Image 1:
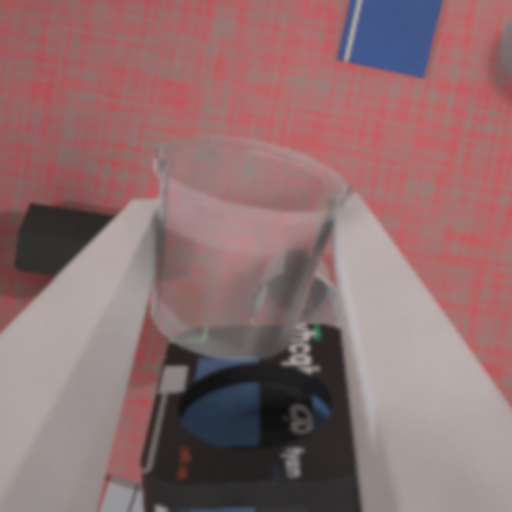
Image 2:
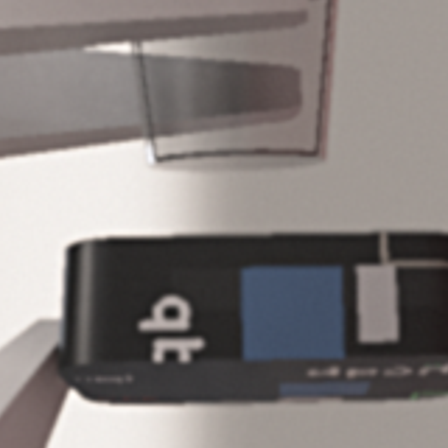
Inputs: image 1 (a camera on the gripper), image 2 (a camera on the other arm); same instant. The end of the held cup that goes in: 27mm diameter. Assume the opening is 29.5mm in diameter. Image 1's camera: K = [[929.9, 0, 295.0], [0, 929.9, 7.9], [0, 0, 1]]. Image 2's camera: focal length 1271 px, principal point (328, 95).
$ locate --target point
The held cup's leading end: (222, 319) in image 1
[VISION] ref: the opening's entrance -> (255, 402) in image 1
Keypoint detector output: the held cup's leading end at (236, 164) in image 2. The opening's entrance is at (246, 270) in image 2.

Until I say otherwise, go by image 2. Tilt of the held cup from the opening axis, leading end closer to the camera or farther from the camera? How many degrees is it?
Farther, 13°
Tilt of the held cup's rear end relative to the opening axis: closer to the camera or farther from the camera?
Closer
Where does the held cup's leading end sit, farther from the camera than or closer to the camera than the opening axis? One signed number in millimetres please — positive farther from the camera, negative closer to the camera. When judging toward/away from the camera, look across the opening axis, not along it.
+5.7
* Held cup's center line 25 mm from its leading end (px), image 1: (248, 195)
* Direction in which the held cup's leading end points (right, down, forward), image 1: [-0.21, 0.96, 0.16]
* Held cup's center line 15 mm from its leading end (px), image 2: (234, 66)
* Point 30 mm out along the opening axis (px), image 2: (246, 75)
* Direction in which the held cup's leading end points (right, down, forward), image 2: [0.04, 0.99, -0.14]
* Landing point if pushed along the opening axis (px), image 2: (236, 279)
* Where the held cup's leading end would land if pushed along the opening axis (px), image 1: (225, 407)
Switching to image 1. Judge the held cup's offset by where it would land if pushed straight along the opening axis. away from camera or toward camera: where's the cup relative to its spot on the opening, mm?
toward camera, 1.2 mm
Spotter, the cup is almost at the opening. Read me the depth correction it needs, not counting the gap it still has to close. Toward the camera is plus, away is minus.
-1.2 mm
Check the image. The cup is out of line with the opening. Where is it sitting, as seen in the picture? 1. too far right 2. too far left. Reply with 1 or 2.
2
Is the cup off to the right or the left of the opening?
It's off to the left.
